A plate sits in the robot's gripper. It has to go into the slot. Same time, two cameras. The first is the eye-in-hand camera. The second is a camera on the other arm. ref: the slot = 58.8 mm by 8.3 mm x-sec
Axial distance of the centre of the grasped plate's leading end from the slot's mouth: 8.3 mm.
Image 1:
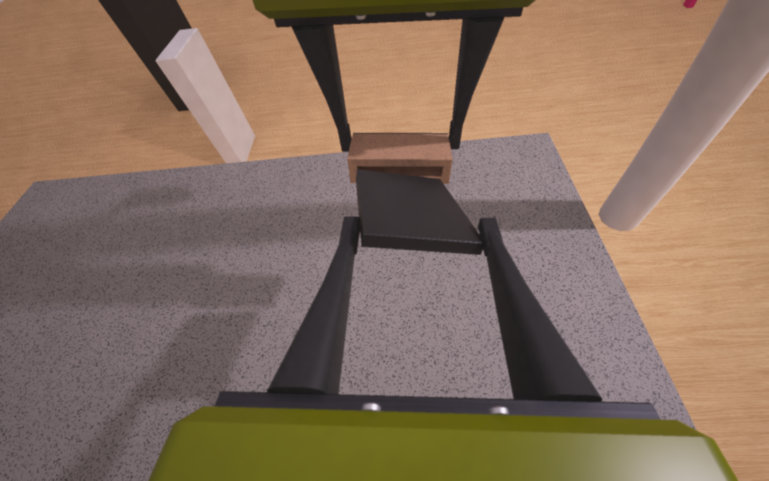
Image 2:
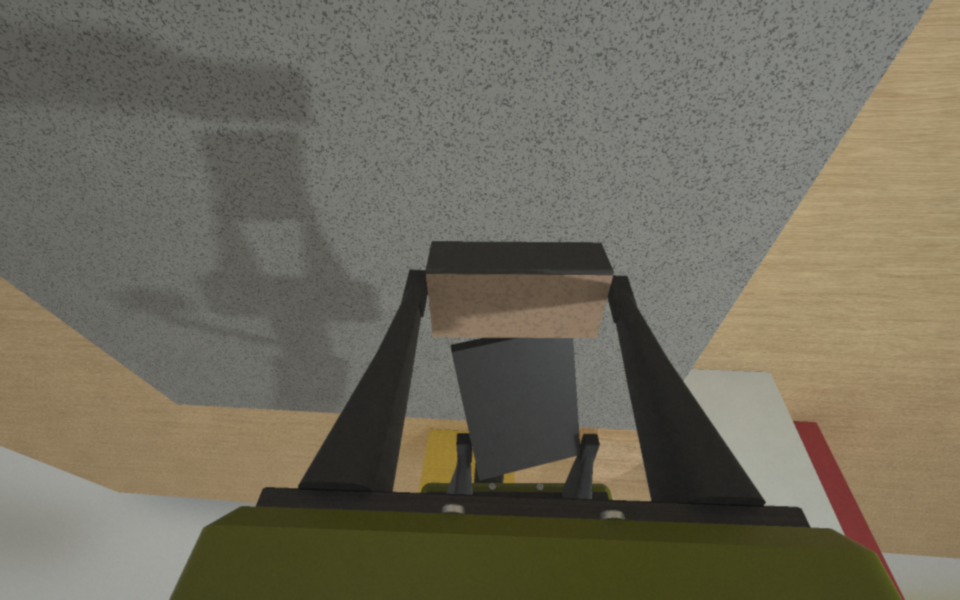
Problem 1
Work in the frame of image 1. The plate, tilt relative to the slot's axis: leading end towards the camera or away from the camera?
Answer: Away
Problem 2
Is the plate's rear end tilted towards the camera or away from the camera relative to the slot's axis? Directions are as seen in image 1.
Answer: Towards
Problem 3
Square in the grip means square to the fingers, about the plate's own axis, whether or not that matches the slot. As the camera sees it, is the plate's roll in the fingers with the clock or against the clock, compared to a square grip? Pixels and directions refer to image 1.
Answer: with the clock
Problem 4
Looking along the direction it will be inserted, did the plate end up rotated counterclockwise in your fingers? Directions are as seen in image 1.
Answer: No
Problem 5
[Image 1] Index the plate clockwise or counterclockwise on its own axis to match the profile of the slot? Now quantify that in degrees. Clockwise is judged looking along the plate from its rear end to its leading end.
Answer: Counterclockwise, 11°
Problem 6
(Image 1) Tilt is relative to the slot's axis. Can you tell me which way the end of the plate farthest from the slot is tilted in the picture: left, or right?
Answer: Right
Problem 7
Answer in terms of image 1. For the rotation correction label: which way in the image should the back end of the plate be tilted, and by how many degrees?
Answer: Left, 9°
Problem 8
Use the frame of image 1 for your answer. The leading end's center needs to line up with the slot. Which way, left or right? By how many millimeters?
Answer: Right, 0.7 mm
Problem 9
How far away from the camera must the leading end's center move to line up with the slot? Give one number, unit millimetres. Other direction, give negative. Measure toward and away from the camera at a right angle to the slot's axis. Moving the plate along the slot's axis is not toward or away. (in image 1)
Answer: 0.0
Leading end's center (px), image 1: (398, 178)
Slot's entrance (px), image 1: (399, 171)
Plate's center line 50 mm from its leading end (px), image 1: (411, 212)
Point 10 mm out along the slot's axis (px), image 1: (399, 180)
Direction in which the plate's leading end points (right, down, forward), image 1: [-0.12, -0.52, 0.85]
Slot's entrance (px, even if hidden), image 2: (513, 322)
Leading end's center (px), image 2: (511, 335)
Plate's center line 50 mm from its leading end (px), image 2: (522, 417)
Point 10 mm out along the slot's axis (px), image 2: (512, 337)
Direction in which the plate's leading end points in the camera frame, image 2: [-0.15, -0.90, -0.41]
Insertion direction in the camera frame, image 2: [0.01, -0.77, -0.63]
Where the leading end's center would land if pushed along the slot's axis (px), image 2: (512, 322)
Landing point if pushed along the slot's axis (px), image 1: (398, 171)
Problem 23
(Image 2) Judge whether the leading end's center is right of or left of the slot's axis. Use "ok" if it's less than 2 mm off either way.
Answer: ok
